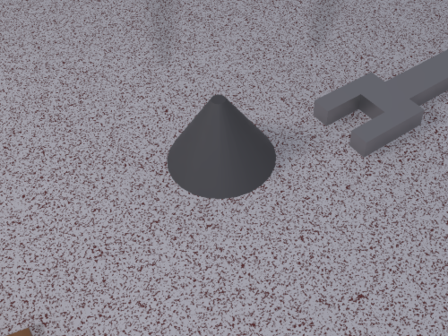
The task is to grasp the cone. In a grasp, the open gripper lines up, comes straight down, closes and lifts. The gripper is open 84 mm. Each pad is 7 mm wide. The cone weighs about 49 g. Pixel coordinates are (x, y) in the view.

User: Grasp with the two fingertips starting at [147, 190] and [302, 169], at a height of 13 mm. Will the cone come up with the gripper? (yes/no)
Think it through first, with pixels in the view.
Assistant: Way in: clear.
Between the pads: nothing. They close 3 mm to the side of it.
Answer: no
